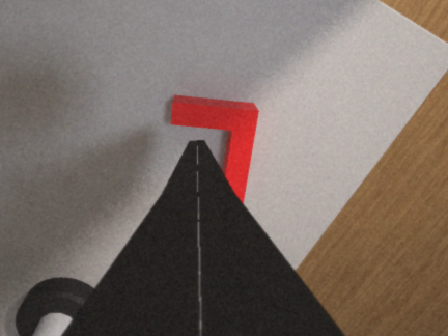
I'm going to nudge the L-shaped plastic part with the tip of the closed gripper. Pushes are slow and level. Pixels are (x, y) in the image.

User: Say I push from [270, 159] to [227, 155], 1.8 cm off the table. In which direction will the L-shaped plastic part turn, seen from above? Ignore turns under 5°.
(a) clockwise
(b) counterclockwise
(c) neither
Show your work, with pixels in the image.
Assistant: In the image, it goes mostly left.
The center of mass is at [225, 138].
The push's line passes below the center of mass.
Pushing left, below the center of mass, turns it clockwise.
Answer: a
